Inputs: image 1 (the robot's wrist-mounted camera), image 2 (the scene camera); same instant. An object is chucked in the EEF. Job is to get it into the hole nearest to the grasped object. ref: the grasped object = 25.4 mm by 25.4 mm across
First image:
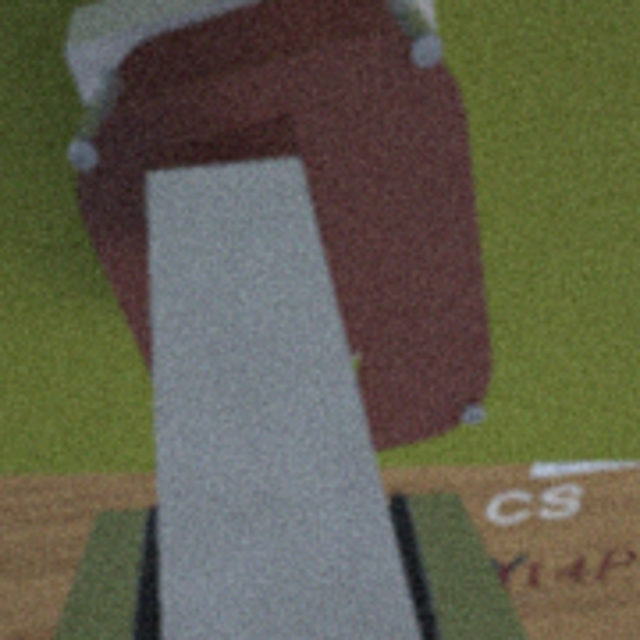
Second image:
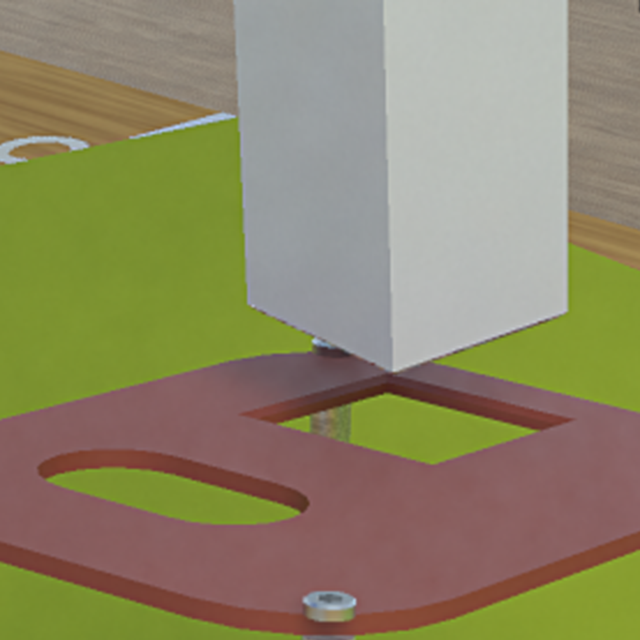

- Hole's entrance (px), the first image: (236, 203)
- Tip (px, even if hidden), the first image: (228, 229)
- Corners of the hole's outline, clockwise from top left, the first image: (148, 156), (286, 114), (318, 246), (194, 280)
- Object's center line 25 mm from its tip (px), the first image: (241, 319)
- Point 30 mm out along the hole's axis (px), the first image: (236, 281)
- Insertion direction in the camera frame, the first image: [-0.01, -0.68, 0.73]
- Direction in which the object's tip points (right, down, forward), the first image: [-0.09, -0.78, 0.62]
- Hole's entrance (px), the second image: (408, 417)
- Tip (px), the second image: (407, 314)
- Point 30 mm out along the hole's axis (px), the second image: (421, 154)
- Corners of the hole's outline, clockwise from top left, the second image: (247, 414), (388, 375), (566, 419), (430, 461)
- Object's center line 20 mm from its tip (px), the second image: (403, 145)
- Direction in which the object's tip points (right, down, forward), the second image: [-0.03, 0.88, 0.48]
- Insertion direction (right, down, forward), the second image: [-0.08, 0.94, 0.33]
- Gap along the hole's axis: 11.5 mm
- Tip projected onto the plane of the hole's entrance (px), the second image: (402, 413)
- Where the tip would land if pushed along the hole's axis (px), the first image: (229, 201)
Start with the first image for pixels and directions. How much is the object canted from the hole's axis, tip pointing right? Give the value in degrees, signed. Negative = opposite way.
-5
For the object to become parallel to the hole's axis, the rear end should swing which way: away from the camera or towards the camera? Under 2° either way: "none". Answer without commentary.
Towards
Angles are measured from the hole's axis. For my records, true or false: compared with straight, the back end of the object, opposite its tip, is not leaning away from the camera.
False
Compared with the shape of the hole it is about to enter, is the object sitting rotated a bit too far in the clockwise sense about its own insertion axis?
Yes
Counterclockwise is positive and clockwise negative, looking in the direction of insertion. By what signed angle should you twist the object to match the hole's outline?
+13°
